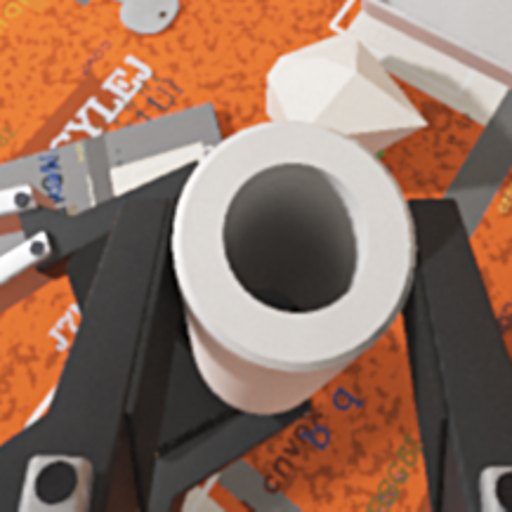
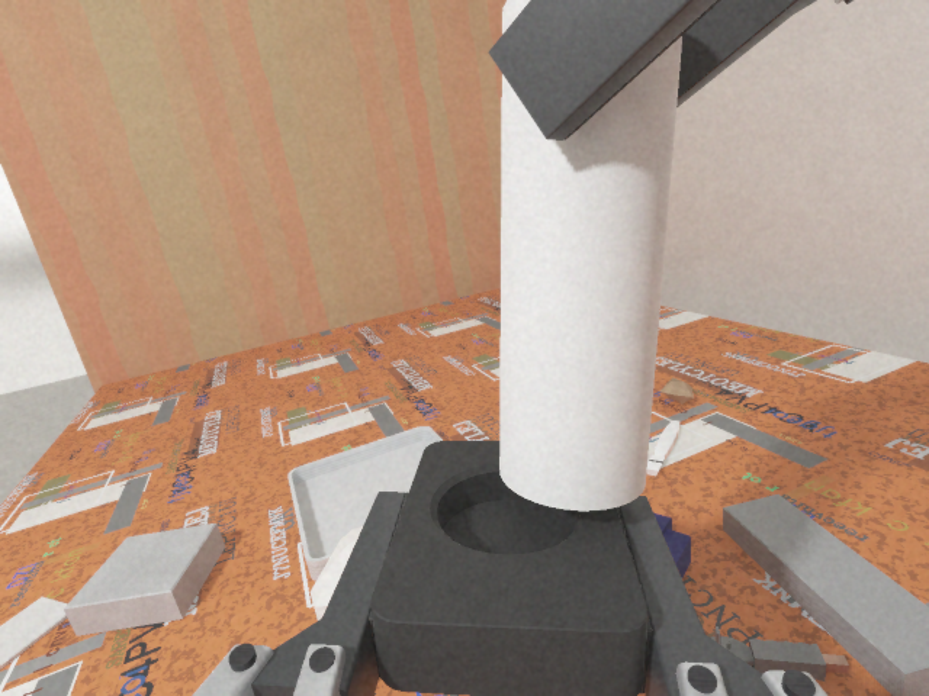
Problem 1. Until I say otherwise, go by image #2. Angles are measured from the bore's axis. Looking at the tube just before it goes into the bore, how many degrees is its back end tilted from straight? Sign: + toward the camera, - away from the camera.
-3°
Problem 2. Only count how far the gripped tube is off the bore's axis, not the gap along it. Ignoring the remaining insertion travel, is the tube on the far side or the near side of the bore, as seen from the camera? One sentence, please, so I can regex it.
It is on the far side.
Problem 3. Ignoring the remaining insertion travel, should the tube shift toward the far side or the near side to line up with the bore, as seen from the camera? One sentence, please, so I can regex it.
It should shift toward the near side.
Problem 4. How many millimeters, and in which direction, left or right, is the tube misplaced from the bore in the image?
16 mm, right
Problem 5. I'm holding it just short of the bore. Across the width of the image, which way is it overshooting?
To the right.
